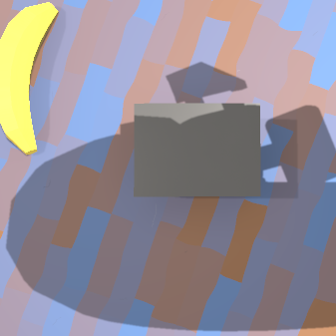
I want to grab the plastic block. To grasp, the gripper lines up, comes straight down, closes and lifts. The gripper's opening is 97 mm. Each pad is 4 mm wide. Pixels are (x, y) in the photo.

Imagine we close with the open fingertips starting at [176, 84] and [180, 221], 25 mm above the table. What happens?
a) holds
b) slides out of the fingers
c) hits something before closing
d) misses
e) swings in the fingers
a
